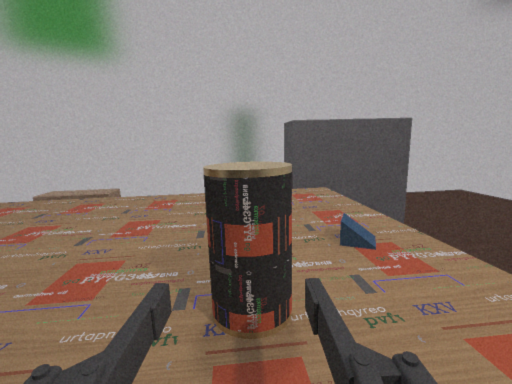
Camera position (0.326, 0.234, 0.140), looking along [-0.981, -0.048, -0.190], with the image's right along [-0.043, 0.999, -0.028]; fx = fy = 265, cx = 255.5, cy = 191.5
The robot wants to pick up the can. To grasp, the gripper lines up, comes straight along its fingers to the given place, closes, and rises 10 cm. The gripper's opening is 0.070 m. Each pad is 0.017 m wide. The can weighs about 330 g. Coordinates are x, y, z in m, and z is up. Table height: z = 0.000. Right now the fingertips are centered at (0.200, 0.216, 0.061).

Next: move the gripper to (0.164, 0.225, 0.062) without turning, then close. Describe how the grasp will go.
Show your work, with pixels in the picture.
Open fingertips: (202, 263) and (309, 259)
Their height above the table: 0.062 m
Way in: clear.
Between the pads: nothing. They close 0.005 m short of it.
Answer: The fingers miss it, and close on air.

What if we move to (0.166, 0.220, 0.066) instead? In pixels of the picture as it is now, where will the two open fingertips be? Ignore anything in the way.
(194, 259) and (303, 256)

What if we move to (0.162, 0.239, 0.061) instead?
(225, 263) and (330, 259)

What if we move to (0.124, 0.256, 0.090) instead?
(252, 205) and (342, 203)

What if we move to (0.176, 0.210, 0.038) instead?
(176, 307) and (288, 304)

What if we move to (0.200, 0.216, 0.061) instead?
(169, 297) and (303, 292)

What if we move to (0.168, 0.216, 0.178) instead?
(172, 74) and (298, 70)

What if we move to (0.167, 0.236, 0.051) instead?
(219, 281) and (327, 278)

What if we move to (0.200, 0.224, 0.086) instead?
(181, 252) and (320, 248)
